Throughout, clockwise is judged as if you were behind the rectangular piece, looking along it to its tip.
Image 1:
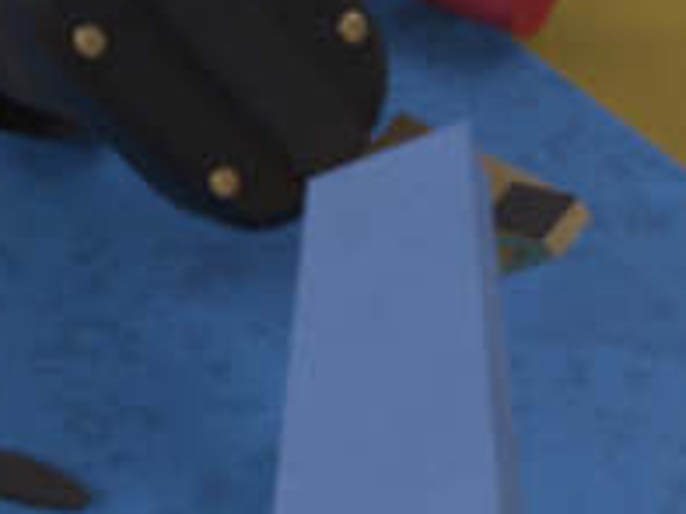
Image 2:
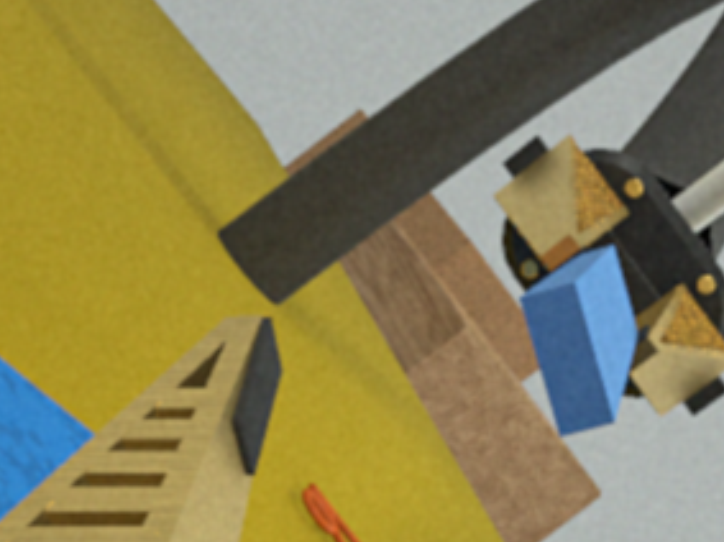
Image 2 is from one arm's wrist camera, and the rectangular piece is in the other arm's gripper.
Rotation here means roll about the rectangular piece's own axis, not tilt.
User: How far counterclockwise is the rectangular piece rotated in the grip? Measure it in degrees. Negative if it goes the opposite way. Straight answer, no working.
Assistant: 21.5
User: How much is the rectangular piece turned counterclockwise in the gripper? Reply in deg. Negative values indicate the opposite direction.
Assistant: 21.5
